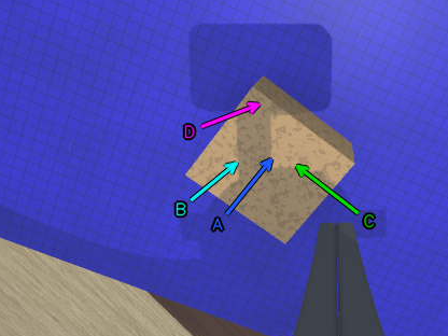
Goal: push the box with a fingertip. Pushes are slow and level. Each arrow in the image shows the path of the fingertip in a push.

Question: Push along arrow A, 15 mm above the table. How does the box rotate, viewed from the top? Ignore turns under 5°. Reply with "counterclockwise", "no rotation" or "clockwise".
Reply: no rotation
